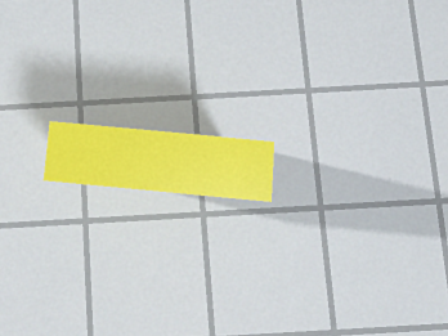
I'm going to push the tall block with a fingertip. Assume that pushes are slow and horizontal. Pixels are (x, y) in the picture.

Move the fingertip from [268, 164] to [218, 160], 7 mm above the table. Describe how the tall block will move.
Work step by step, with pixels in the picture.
In the picture, it goes mostly left.
The center of mass is at [151, 156]. Projected to the push's height, it's at [148, 153].
The push's line passes through the center of mass.
Pushing left, through the center of mass, slides it with almost no turn.
Answer: It slides along with almost no turn.
